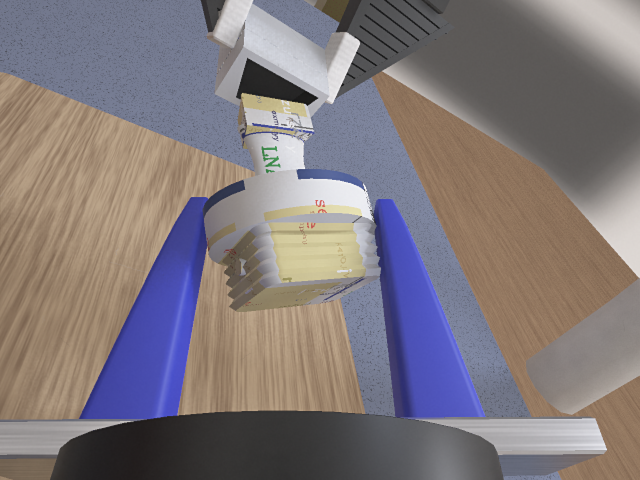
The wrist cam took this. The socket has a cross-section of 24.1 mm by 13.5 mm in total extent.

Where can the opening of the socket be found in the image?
[272, 95]

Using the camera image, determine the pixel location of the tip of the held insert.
[267, 110]

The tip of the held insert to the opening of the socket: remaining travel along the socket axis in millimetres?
4.3 mm

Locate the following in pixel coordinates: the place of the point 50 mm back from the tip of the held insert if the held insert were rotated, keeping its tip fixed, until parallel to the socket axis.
[266, 255]

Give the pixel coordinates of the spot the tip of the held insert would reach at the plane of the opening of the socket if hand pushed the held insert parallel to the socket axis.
[267, 100]

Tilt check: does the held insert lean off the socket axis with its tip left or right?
Left

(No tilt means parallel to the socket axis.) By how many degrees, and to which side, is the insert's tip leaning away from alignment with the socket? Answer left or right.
11 degrees, left

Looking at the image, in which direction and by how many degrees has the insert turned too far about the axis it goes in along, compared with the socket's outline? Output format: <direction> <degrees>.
counterclockwise 8

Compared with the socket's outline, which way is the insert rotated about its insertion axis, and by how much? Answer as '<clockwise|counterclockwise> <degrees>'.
counterclockwise 8

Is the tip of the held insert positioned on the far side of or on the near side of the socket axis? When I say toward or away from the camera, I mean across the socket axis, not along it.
Far side

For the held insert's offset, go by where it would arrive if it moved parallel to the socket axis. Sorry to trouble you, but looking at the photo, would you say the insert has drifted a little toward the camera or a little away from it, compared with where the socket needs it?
away

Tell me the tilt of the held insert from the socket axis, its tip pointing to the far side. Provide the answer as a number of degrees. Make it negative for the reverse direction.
-13
